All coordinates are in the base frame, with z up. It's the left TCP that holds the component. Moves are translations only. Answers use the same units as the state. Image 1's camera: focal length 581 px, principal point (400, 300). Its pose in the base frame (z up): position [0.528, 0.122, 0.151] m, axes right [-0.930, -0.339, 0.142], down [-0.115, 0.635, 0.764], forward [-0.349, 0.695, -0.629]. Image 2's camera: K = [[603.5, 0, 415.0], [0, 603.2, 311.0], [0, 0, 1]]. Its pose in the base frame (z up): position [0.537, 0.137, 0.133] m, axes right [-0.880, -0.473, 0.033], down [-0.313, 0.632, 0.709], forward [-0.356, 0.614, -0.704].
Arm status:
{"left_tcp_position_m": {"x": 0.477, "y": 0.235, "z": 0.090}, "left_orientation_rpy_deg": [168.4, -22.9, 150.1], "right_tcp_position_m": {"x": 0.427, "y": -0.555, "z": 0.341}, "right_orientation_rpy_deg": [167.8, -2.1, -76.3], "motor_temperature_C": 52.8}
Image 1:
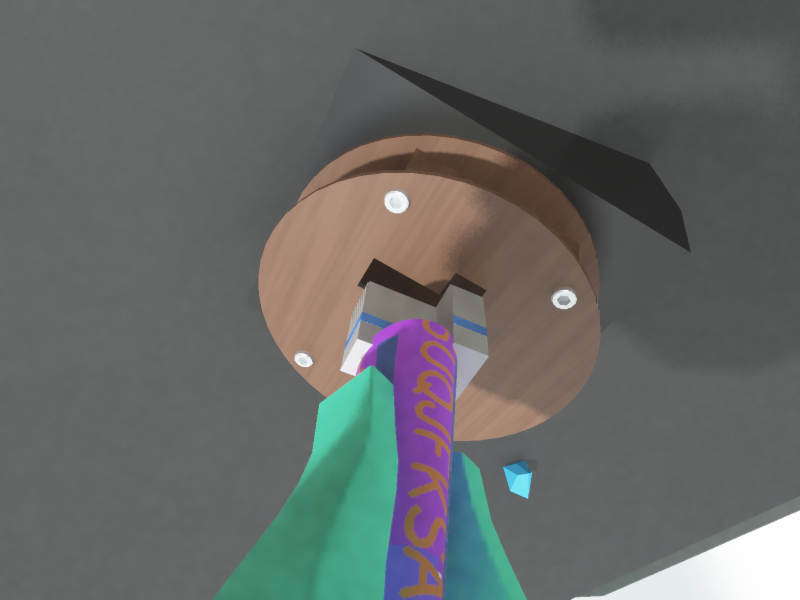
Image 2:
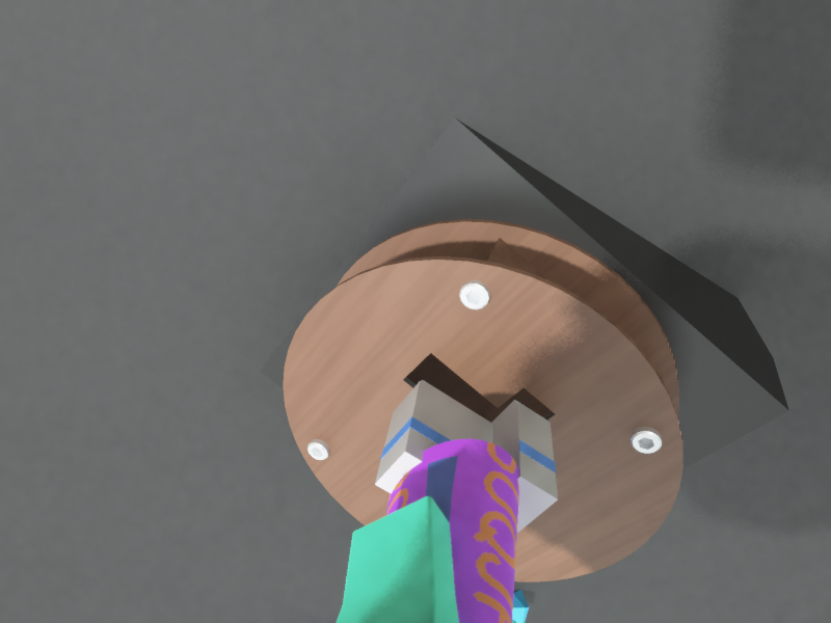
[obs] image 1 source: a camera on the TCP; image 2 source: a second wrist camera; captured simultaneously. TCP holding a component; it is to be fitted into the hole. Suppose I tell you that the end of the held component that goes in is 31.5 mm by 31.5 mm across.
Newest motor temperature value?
52.8 C

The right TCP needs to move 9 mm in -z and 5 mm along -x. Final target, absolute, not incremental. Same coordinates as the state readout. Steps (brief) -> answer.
Now at {"x": 0.427, "y": -0.555, "z": 0.341}
Move by {"x": -0.005, "y": 0.000, "z": -0.009}
x: 0.427 - 0.005 = 0.422
y: -0.555 + 0.000 = -0.555
z: 0.341 - 0.009 = 0.332
Answer: {"x": 0.422, "y": -0.555, "z": 0.332}

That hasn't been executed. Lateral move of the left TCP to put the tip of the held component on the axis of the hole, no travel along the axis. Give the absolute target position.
{"x": 0.478, "y": 0.233, "z": 0.089}
